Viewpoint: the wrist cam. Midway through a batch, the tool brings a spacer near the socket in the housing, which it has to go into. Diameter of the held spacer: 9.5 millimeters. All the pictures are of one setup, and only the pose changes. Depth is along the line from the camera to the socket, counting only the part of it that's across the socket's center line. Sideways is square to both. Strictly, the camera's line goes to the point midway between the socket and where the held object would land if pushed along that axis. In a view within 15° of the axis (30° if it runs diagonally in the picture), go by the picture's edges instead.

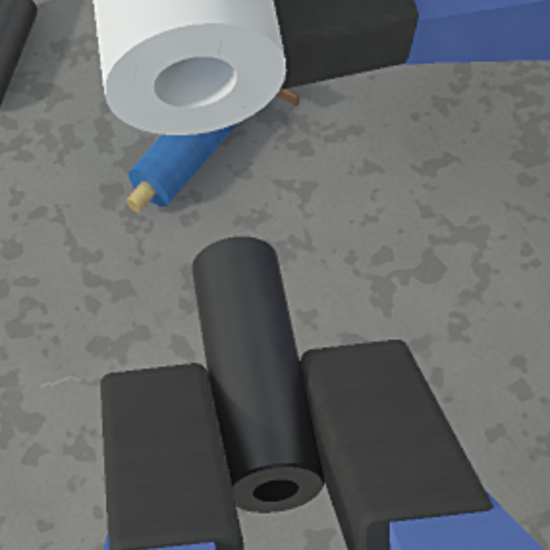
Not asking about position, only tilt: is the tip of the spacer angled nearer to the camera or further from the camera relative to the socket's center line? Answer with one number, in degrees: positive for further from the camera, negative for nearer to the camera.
11
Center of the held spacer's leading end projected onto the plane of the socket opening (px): [206, 90]

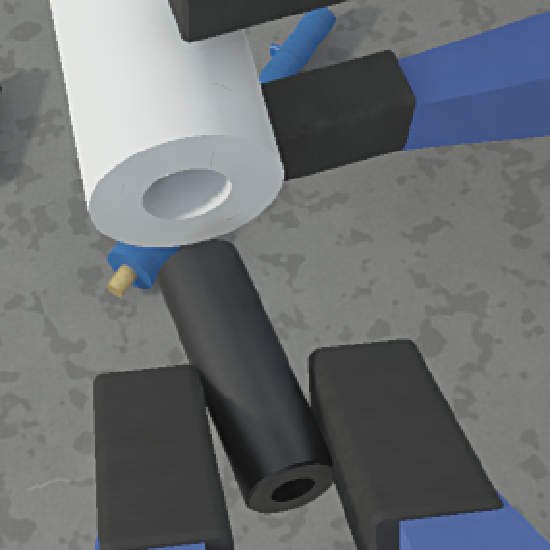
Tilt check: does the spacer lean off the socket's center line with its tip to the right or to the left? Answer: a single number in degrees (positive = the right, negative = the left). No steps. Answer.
-8
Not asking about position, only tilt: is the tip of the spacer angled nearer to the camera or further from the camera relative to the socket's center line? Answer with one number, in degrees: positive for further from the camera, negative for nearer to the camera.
7
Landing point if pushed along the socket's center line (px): [188, 221]

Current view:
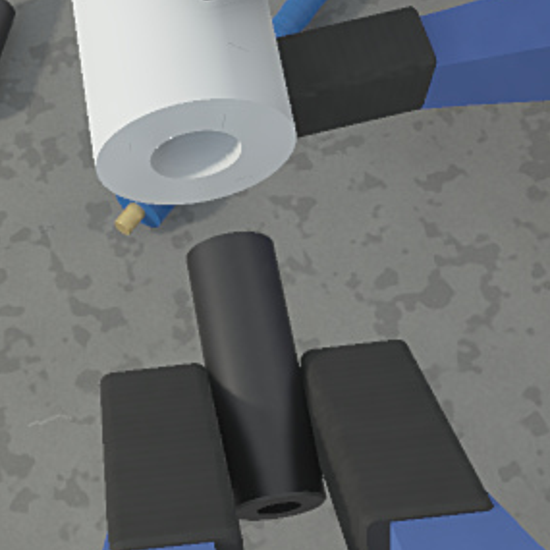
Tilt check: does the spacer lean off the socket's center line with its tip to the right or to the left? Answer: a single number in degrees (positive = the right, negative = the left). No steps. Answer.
-1
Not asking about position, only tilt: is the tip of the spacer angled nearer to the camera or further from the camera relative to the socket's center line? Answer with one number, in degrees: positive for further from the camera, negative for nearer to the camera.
0
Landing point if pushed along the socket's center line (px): [216, 179]

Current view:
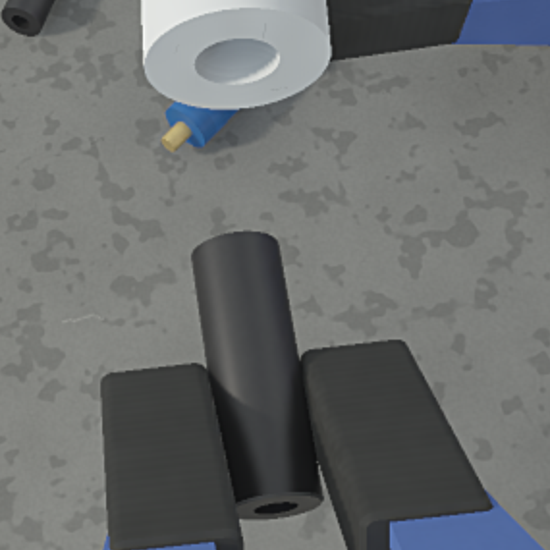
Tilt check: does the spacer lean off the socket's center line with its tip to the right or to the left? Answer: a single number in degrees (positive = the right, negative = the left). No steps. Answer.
-5
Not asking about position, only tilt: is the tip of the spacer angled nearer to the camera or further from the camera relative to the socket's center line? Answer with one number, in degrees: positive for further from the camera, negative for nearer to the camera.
3
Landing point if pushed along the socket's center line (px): [222, 58]

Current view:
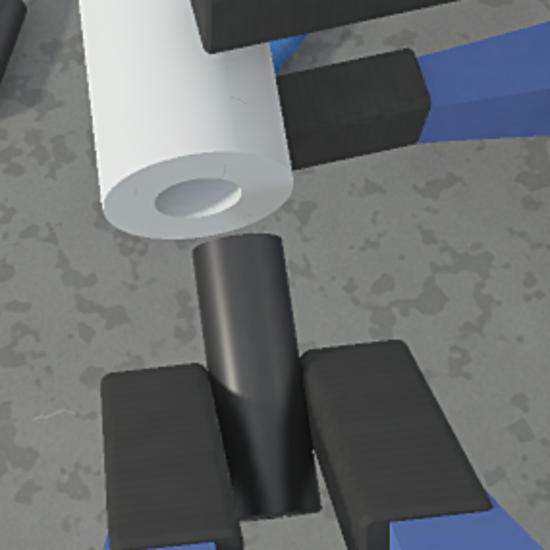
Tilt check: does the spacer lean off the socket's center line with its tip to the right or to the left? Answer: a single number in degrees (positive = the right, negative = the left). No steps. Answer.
1
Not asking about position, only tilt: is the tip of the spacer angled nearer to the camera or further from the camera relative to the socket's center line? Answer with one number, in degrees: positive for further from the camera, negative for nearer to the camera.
-9
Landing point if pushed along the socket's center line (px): [225, 173]

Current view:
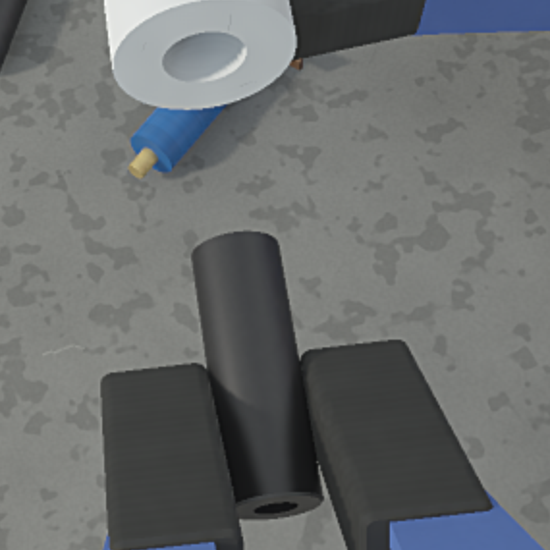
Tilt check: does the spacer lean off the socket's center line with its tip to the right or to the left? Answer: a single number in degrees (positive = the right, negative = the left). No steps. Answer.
0
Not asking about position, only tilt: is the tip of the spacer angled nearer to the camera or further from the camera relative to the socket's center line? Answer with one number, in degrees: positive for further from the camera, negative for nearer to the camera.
0
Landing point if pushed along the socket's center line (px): [204, 57]

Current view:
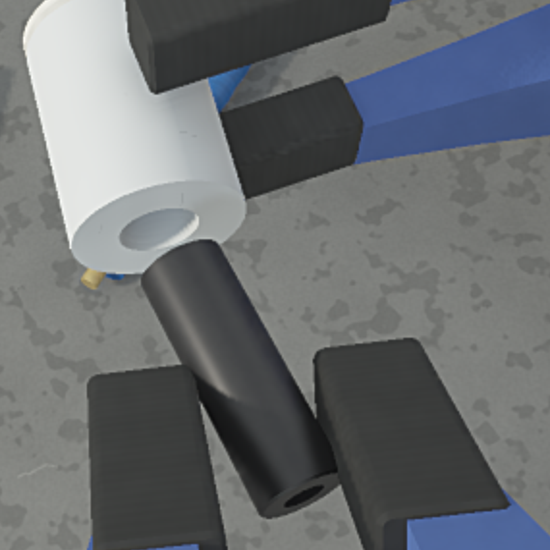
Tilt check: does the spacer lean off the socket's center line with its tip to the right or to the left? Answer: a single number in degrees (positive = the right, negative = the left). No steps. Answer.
-12
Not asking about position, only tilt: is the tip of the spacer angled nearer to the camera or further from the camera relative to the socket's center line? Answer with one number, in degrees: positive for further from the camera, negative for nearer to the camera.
0
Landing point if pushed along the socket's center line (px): [158, 186]

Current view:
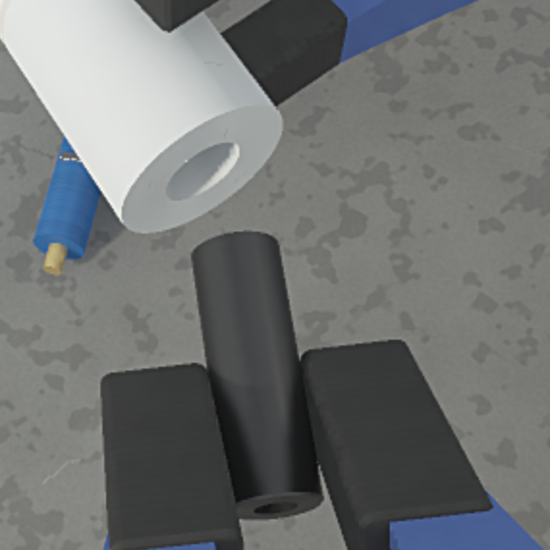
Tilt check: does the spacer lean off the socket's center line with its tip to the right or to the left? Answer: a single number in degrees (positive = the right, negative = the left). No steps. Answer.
23
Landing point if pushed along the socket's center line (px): [180, 174]
